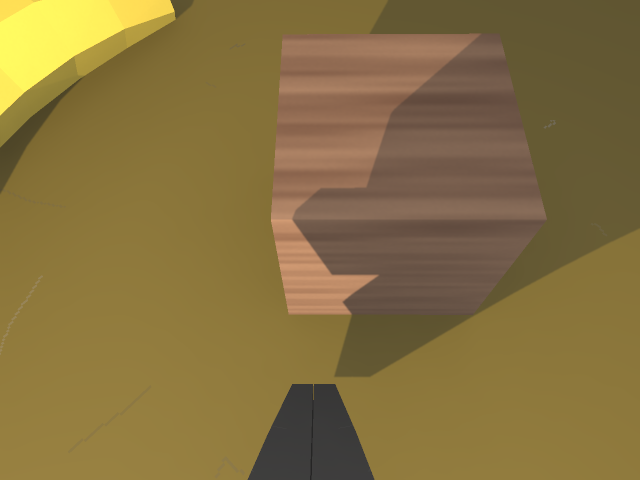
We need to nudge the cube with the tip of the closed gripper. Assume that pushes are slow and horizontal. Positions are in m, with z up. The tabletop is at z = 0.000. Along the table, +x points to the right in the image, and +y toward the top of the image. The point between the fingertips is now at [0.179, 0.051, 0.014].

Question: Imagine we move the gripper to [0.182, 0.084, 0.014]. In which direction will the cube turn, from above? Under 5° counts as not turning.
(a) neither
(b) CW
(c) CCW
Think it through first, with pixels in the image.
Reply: The push goes from [314, 413] to [328, 255].
In the image, it goes mostly up.
The center of mass is at [385, 185]. Projected to the push's height, it's at [381, 205].
The push's line passes left of the center of mass.
Pushing up, left of the center of mass, turns it clockwise.
Answer: b
